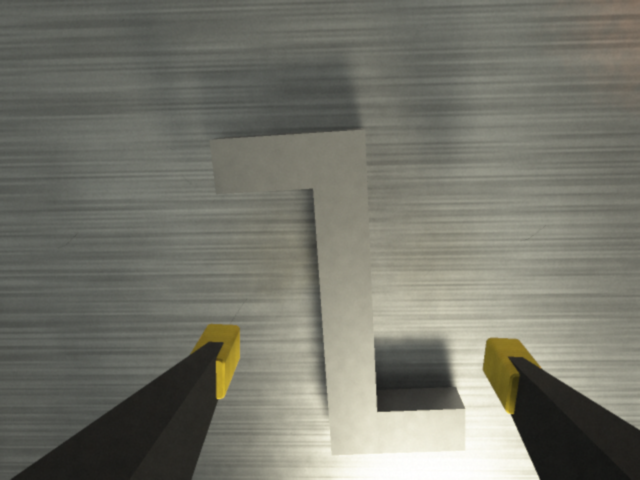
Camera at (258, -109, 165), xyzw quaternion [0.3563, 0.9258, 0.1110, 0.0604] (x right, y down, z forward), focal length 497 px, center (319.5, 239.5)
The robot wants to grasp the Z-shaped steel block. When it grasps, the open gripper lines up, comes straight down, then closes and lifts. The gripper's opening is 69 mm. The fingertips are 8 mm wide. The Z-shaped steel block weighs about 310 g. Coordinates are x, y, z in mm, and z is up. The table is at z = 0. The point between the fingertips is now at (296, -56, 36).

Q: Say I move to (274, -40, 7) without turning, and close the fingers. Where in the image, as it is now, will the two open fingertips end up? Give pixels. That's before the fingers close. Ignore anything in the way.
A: (336, 296) and (541, 306)

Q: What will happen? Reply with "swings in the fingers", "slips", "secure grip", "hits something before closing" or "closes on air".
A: hits something before closing
